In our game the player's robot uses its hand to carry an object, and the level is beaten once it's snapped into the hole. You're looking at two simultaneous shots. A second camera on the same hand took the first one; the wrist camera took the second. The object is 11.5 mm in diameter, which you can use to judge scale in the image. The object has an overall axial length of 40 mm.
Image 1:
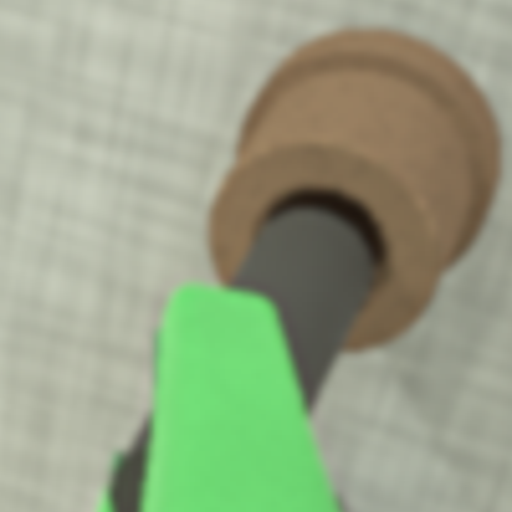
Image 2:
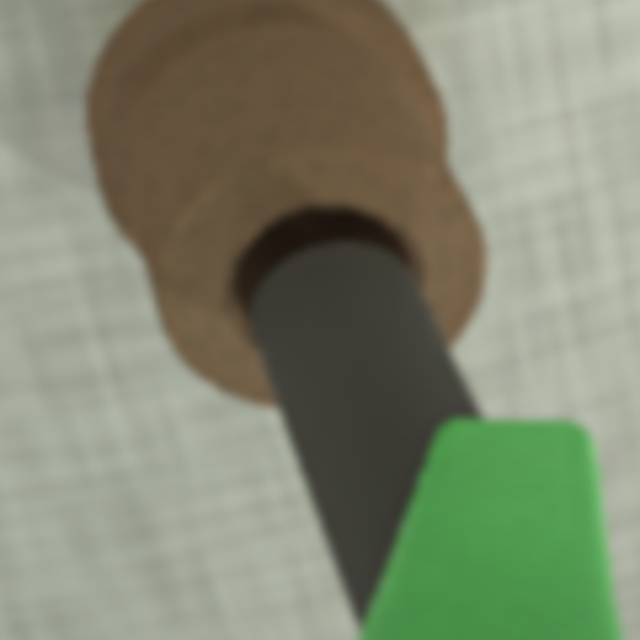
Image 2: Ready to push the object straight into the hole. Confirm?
Yes. It's lined up and straight, so slide it straight in.
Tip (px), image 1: [312, 266]
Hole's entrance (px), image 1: [321, 251]
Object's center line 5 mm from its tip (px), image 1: [298, 291]
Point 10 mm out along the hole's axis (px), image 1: [294, 301]
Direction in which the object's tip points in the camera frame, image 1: [0.38, -0.54, 0.75]
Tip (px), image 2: [337, 313]
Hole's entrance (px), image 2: [325, 286]
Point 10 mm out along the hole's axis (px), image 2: [360, 373]
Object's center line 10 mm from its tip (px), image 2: [374, 404]
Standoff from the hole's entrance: 3.2 mm
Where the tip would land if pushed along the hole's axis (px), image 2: [326, 286]
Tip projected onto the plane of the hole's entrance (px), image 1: [320, 250]

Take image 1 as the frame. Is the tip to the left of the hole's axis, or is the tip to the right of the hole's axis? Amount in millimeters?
0.1 mm left
